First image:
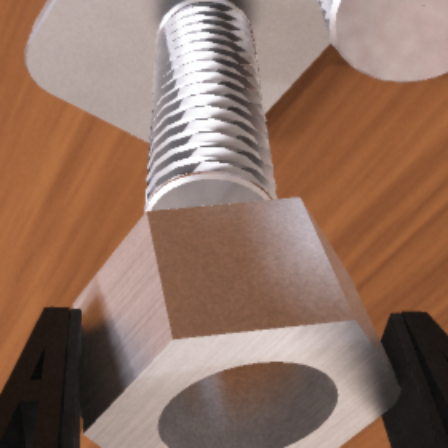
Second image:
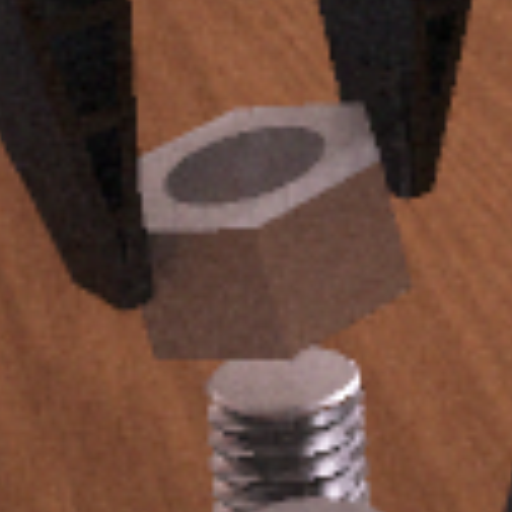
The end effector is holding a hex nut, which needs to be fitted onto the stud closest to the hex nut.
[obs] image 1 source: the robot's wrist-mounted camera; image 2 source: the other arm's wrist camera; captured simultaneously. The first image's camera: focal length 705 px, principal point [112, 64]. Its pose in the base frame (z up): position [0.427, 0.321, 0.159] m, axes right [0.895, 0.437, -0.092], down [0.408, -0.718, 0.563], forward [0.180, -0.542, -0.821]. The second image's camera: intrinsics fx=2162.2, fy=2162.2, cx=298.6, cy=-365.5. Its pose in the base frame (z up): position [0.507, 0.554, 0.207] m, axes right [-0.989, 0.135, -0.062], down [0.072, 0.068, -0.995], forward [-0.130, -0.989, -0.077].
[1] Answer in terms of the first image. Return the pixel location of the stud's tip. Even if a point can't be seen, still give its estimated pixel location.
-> [211, 225]
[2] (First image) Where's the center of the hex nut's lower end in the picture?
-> [213, 287]
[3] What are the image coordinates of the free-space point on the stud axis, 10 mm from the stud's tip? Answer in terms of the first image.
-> [212, 271]
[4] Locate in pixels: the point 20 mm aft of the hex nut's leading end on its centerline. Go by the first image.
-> [247, 411]
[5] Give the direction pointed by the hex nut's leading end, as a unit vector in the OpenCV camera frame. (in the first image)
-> [-0.11, -0.58, 0.81]
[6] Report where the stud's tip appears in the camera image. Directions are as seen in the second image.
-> [283, 376]
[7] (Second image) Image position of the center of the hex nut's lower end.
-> [278, 289]
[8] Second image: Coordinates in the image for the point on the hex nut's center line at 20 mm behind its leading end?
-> [245, 166]
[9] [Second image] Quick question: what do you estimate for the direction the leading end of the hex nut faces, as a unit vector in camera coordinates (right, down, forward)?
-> [0.24, 0.96, 0.17]
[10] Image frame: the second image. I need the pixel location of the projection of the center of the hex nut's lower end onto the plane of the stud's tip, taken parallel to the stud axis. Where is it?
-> [284, 376]
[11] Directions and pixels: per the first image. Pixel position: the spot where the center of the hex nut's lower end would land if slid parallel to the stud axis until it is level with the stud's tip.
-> [211, 224]
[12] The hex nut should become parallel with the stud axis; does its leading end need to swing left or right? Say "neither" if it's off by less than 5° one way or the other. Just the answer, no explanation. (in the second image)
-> left
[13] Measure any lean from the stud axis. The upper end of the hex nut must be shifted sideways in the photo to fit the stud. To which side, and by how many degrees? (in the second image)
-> Right, 11°
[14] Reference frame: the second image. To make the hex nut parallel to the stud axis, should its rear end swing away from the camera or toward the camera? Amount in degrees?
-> away, 5°
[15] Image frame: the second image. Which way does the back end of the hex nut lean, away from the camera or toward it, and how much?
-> Toward the camera, 5 degrees.
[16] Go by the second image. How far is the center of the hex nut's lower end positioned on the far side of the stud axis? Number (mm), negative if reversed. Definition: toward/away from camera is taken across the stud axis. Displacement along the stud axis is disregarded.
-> 0
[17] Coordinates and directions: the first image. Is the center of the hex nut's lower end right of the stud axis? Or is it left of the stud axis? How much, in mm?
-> 0 mm
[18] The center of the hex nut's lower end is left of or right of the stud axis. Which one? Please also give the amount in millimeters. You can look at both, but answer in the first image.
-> 0 mm
